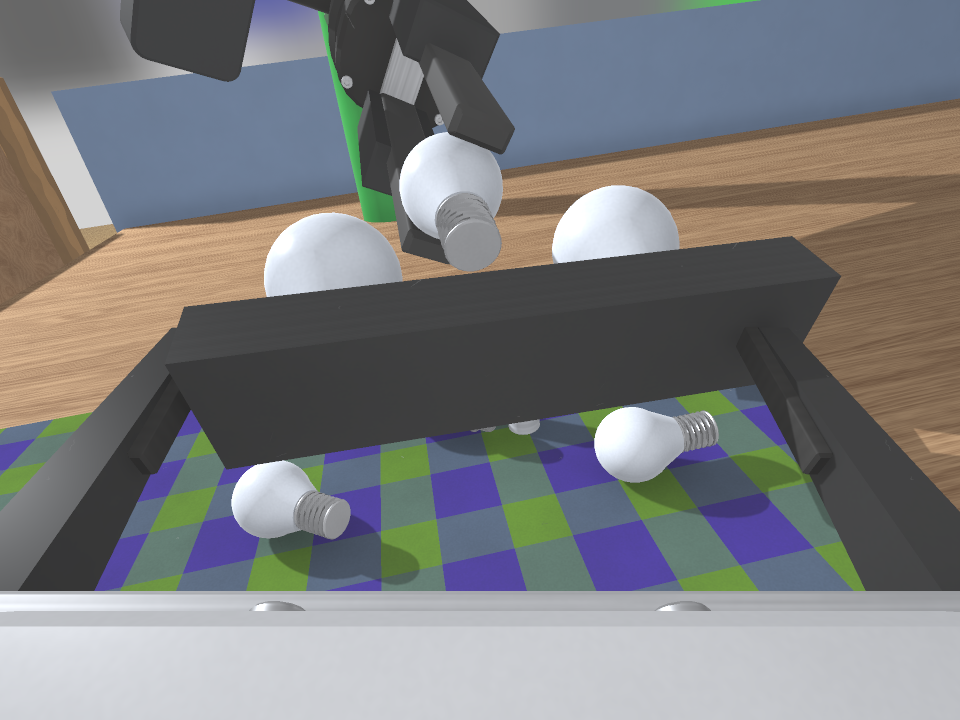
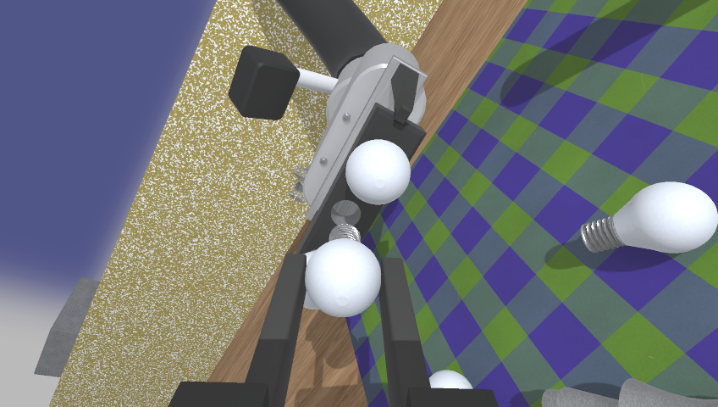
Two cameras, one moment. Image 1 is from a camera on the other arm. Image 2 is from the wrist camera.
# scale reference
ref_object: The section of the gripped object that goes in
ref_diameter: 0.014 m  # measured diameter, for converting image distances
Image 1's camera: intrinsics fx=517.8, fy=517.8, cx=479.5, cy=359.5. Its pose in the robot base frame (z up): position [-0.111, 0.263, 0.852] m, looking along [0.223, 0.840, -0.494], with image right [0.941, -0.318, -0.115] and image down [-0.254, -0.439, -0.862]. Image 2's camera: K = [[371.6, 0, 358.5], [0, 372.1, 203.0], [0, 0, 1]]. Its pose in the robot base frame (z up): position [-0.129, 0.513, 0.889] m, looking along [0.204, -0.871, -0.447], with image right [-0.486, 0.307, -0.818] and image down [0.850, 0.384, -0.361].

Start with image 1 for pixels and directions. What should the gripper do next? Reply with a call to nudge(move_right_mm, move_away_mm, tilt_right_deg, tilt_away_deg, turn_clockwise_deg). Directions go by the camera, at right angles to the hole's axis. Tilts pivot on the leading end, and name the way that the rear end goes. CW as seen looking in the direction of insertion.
nudge(0.0, 0.0, 0, 0, 0)
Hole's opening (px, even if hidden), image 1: (497, 312)
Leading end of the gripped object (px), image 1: (473, 247)
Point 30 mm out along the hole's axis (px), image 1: (469, 234)
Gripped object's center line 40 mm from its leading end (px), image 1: (446, 173)
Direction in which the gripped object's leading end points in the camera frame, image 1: [0.20, 0.68, -0.71]
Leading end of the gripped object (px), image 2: (344, 237)
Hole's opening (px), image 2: (345, 214)
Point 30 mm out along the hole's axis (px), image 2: (344, 243)
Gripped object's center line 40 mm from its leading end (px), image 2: (342, 292)
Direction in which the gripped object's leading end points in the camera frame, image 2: [-0.02, -0.39, 0.92]
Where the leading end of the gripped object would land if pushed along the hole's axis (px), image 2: (345, 213)
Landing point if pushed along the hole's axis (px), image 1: (497, 312)
